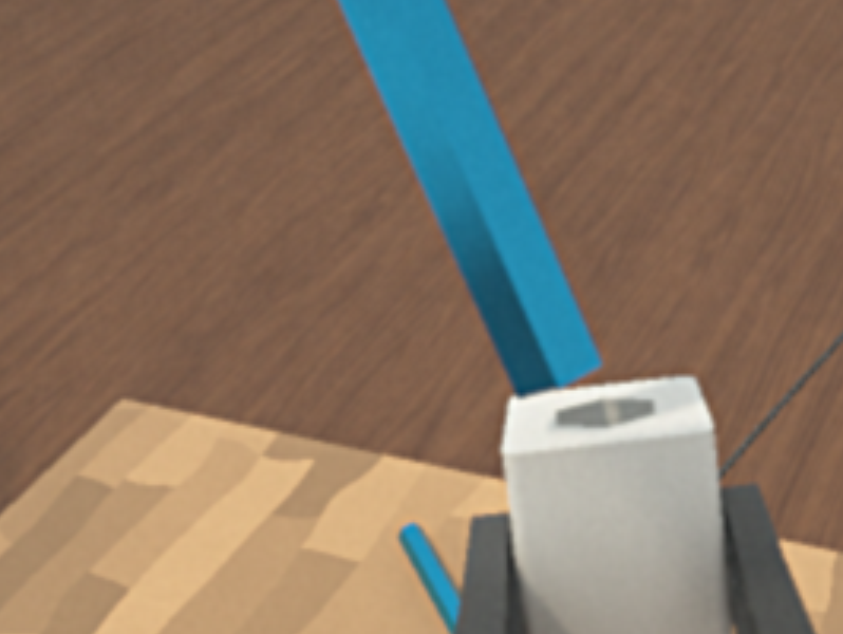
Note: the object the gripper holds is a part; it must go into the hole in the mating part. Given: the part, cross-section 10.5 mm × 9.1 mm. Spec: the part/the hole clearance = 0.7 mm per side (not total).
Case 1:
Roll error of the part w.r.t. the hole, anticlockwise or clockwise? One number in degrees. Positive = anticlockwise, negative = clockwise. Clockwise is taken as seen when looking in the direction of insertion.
0
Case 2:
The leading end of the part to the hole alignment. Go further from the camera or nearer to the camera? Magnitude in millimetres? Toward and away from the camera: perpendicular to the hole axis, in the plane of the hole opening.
further, 4 mm
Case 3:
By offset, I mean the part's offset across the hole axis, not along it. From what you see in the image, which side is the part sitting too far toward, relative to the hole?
The left
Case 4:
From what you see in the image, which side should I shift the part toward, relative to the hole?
The right
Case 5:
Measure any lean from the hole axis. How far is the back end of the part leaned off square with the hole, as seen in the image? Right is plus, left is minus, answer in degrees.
-17°
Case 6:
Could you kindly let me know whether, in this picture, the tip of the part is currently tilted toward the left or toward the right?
The tip is tilted toward the right.
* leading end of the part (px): [560, 376]
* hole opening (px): [605, 412]
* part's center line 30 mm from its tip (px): [438, 101]
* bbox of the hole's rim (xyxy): [554, 397, 656, 427]
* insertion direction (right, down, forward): [0.10, 0.98, 0.18]
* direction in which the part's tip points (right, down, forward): [0.39, 0.90, 0.18]
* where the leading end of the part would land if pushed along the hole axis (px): [565, 426]
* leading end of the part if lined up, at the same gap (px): [599, 363]
